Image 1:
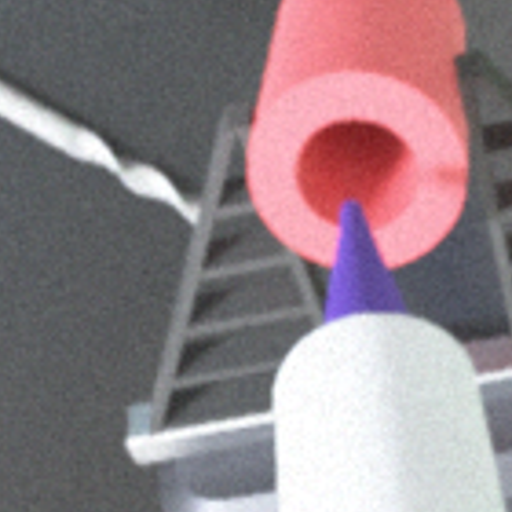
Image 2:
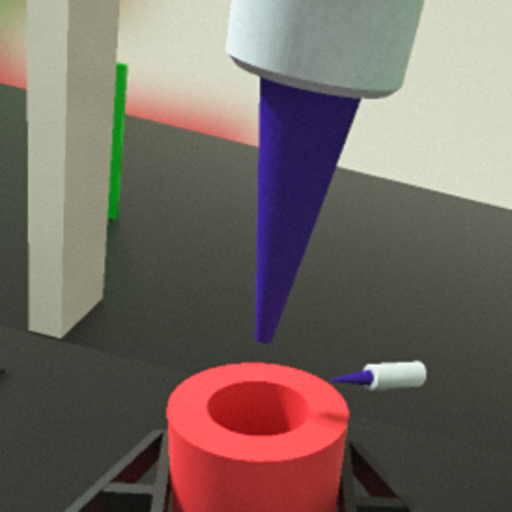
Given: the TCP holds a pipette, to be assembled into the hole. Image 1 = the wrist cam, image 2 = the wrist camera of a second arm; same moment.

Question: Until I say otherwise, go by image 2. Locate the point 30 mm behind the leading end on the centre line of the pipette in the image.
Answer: (307, 105)

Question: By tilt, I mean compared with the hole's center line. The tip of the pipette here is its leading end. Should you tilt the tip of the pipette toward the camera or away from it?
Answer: toward

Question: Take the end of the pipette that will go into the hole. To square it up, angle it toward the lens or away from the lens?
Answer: Toward the lens

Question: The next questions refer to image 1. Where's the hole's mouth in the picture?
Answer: (357, 176)

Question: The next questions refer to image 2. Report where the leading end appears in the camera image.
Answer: (263, 339)

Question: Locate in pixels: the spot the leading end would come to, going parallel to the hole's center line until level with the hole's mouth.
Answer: (260, 401)

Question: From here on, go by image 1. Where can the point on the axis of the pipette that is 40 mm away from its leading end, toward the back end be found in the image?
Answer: (382, 437)

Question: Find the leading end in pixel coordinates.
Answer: (351, 208)

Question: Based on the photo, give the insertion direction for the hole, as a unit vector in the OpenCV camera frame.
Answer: [0.01, -0.71, 0.70]

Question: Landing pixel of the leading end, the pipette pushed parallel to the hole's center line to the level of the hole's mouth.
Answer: (356, 164)

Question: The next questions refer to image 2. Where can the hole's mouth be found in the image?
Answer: (258, 407)

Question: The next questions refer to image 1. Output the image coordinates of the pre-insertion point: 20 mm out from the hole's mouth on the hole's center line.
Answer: (347, 268)

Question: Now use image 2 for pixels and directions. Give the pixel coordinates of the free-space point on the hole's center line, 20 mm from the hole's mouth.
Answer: (264, 275)

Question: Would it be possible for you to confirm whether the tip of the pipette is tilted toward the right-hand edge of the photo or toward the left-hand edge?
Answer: It is tilted toward the left-hand edge.

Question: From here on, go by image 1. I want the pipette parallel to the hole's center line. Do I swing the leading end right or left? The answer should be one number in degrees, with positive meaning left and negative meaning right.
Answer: -7

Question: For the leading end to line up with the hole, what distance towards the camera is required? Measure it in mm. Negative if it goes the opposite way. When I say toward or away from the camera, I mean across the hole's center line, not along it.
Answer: -1.6

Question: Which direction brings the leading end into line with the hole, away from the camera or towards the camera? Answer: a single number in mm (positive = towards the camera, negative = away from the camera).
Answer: -1.6
